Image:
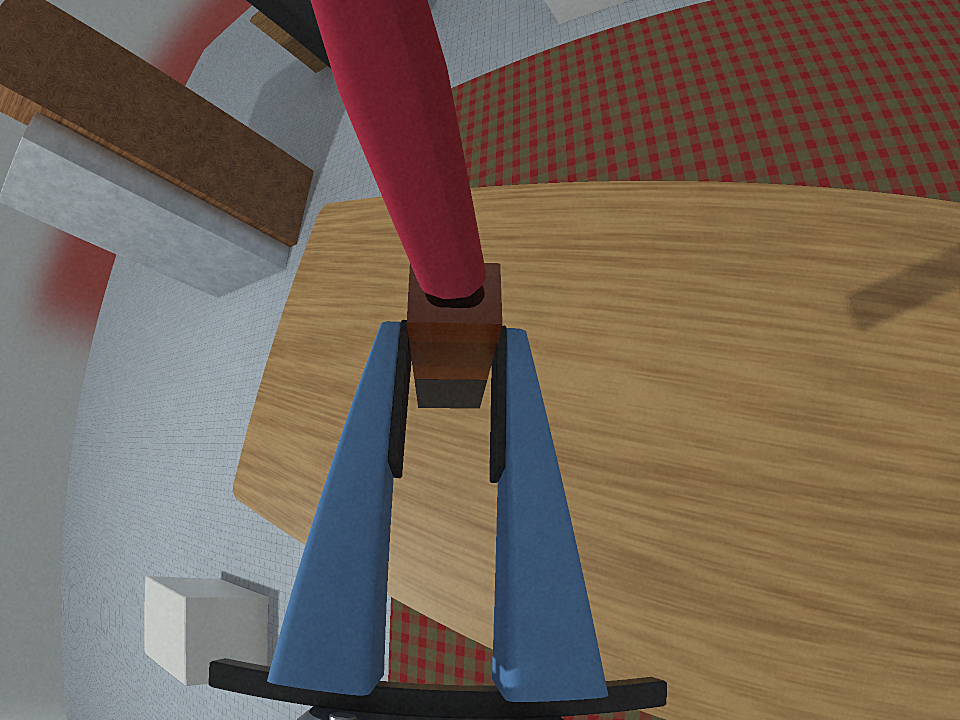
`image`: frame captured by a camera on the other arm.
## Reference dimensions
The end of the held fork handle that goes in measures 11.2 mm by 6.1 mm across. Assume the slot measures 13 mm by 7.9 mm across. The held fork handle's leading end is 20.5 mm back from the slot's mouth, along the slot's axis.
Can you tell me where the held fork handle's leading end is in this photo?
[455, 288]
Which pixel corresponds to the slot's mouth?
[454, 291]
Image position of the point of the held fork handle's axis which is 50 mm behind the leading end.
[381, 42]
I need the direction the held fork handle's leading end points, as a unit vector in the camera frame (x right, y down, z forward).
[0.10, 0.35, 0.93]
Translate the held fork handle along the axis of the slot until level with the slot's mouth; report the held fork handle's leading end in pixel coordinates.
[452, 336]
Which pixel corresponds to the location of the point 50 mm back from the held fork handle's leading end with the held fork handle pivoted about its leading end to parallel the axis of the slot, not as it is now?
[475, 34]
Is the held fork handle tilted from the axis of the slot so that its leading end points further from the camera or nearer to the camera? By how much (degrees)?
further, 1 degree
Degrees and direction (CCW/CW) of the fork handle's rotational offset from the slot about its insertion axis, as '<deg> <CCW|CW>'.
2 CCW
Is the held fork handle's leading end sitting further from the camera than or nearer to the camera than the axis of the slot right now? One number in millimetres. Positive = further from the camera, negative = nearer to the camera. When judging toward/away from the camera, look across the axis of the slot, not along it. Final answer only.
-10.7
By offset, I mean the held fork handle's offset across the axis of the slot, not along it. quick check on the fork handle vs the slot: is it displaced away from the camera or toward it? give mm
toward the camera, 10.7 mm
